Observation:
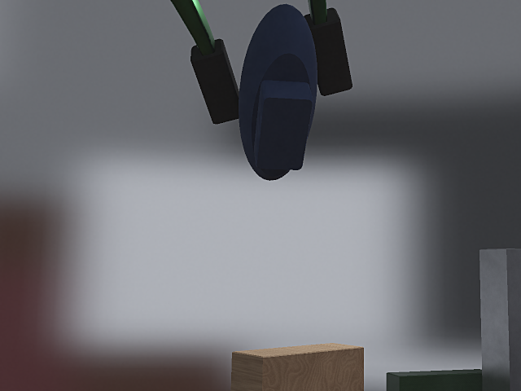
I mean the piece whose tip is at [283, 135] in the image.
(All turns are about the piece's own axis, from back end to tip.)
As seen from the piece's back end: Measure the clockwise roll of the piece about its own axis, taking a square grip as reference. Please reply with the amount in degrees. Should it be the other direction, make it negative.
-20
